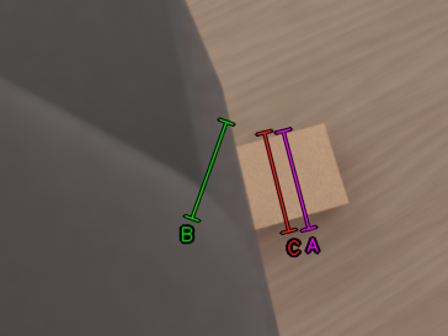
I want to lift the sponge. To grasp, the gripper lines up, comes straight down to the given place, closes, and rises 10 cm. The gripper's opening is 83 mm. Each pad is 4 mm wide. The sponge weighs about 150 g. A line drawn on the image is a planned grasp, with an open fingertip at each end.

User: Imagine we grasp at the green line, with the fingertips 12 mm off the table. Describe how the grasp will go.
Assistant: It slips out as the fingers close.
